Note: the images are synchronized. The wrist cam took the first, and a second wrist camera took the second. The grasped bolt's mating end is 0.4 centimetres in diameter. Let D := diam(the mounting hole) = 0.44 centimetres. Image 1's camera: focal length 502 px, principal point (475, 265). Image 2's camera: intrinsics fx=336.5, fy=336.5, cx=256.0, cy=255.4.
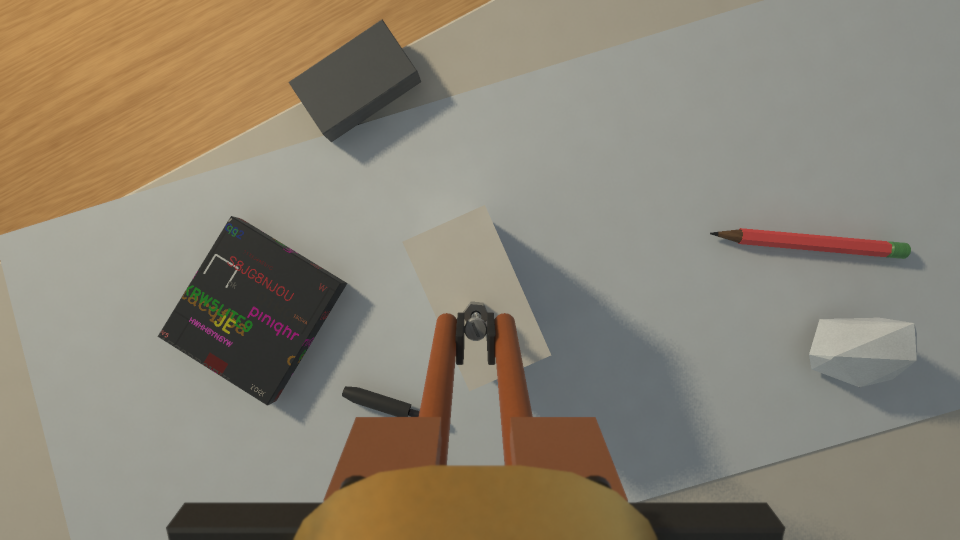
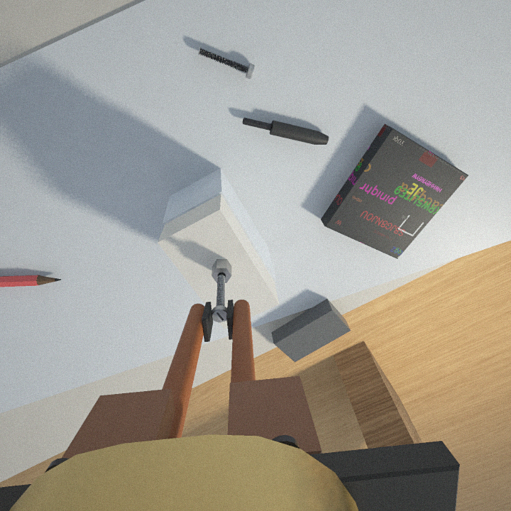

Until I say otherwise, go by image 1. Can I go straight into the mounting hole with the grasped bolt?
Yes. It's lined up and straight, so guide it straight in.
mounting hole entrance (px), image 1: (475, 316)
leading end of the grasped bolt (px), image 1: (476, 317)
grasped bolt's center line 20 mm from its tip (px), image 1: (475, 325)
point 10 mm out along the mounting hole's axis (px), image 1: (475, 319)
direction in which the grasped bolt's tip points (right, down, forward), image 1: [0.01, -0.03, 1.00]
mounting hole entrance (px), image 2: (221, 275)
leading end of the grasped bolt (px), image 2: (221, 277)
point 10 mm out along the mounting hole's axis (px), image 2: (221, 286)
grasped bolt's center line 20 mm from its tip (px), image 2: (220, 301)
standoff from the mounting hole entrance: 2.3 mm
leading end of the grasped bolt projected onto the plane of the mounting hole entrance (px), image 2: (221, 275)
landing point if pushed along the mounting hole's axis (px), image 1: (476, 316)
